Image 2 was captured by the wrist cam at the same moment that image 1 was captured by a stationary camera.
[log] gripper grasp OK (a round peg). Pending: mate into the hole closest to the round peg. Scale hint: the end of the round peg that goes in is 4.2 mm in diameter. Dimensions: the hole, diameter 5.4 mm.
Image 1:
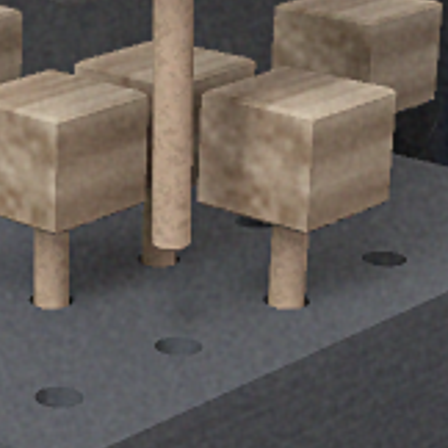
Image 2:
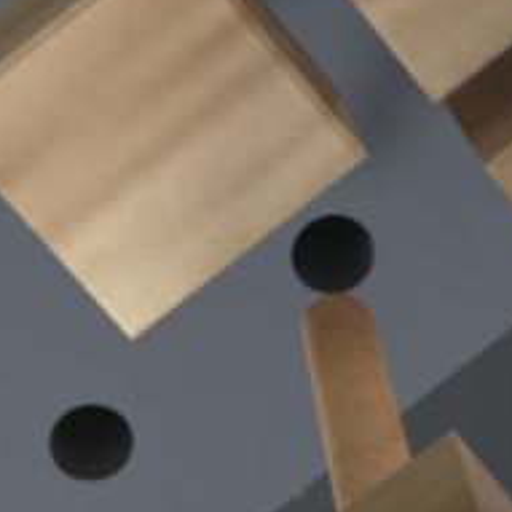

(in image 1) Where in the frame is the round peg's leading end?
(171, 245)

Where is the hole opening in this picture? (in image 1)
(178, 346)

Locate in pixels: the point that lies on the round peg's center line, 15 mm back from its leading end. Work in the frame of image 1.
(172, 119)

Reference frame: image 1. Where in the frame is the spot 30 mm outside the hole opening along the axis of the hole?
(187, 94)

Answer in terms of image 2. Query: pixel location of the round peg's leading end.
(337, 323)

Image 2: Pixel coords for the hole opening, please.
(333, 254)

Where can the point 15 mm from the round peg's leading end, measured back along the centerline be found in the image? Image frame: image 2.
(363, 434)

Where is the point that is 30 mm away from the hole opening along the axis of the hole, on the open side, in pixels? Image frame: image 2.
(402, 443)

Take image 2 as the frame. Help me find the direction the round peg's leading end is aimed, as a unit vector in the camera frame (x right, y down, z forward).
[-0.13, -0.33, 0.94]

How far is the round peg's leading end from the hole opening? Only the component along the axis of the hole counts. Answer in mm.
12 mm

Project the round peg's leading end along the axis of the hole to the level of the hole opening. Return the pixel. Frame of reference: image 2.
(313, 254)

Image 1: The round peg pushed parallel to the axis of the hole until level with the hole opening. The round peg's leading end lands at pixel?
(167, 346)

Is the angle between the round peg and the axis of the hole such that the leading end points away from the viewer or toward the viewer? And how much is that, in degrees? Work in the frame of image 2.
toward, 1 degree

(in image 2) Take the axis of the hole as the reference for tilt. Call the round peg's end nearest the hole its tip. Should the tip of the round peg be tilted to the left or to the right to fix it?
The tip should be tilted to the left.

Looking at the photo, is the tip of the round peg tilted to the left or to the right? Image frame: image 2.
To the right.

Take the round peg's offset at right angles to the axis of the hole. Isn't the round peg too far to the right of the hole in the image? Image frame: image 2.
No

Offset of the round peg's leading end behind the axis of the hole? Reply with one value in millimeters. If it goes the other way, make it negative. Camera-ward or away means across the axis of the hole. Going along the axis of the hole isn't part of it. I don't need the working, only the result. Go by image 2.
0
